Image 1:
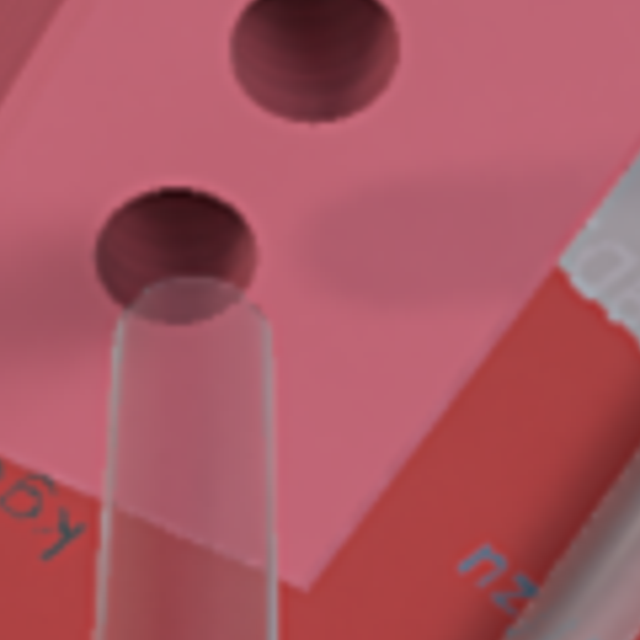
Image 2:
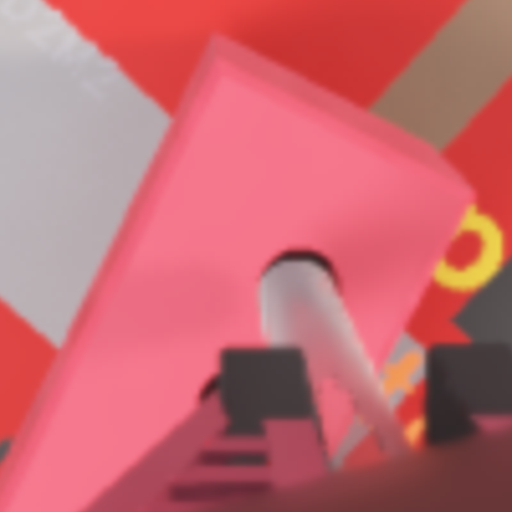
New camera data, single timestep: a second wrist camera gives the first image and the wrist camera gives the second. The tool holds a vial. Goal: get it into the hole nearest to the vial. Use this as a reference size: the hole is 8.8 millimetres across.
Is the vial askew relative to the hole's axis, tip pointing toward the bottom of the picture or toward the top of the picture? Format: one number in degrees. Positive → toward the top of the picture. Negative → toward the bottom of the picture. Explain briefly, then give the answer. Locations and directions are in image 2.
Tip at (294, 297)
50 mm back along its center line: (341, 422)
If it were straight, that would be at (323, 422)
The difference has a component of 0.2 px toward the bottom of the picture
At about 12.39 px/mm, that's 0.2 / 12.39 = 0.0 mm
Its rear end leans asin(0.0 / 50) = 0° that way
So: 0
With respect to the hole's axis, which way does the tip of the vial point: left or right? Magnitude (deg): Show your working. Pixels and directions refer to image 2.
Tip at (294, 297)
50 mm back along its center line: (341, 422)
If it were straight, that would be at (323, 422)
The difference has a component of 18.5 px right
At about 12.77 px/mm, that's 18.5 / 12.77 = 1.4 mm
Its rear end leans asin(1.4 / 50) = 2° that way, so its tip points left
So: 2° left
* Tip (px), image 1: (193, 336)
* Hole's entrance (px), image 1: (176, 256)
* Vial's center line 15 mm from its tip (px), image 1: (189, 509)
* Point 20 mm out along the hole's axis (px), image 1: (180, 476)
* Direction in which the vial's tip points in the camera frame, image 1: [0.05, -0.69, 0.72]
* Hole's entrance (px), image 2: (299, 288)
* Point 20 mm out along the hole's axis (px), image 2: (309, 328)
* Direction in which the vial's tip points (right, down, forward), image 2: [-0.03, -0.34, 0.94]
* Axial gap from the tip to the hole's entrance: 7.1 mm
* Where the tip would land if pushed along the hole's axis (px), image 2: (291, 284)
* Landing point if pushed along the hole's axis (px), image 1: (191, 263)
